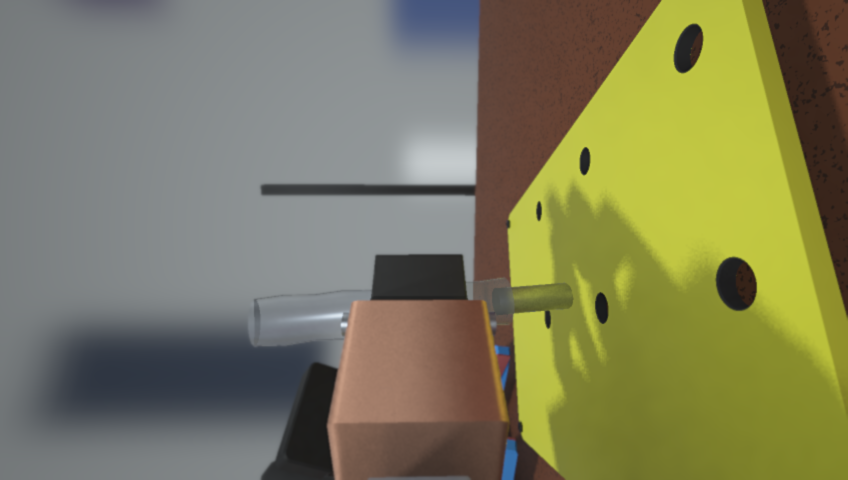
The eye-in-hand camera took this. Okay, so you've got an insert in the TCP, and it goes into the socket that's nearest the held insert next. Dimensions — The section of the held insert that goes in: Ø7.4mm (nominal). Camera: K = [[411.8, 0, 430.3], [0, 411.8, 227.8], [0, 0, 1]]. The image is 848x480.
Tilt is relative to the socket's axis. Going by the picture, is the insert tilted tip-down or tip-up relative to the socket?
tip-up

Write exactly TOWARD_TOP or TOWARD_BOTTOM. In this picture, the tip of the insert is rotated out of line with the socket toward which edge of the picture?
TOWARD_TOP

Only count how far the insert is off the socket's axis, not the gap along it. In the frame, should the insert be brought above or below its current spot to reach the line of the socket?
Below

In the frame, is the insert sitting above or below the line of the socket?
Above

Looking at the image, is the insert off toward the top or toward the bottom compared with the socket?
It's off toward the top of the image.

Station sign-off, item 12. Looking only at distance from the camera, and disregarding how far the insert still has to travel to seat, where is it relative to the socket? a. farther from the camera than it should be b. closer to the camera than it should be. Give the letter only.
b

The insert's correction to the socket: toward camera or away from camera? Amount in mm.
Away from camera, 3.8 mm.

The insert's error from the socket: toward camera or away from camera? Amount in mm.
Toward camera, 3.8 mm.

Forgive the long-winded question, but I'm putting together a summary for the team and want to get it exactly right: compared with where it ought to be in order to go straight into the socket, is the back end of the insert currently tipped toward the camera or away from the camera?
Toward

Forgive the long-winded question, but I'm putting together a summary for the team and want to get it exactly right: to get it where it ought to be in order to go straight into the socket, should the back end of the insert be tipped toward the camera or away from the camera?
Away

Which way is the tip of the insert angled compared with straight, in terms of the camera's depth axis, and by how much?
Away from the camera, 7°
